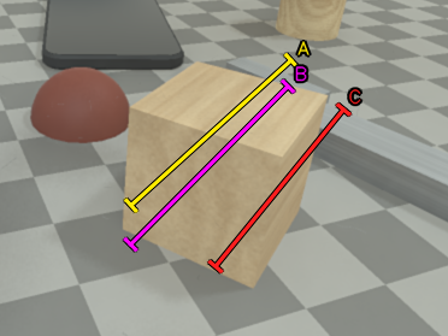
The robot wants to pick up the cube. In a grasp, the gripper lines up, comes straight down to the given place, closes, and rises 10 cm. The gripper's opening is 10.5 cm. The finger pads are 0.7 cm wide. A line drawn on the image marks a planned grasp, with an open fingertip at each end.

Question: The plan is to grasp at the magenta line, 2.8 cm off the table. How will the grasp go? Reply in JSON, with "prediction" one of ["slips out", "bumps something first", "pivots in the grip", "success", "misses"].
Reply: {"prediction": "success"}
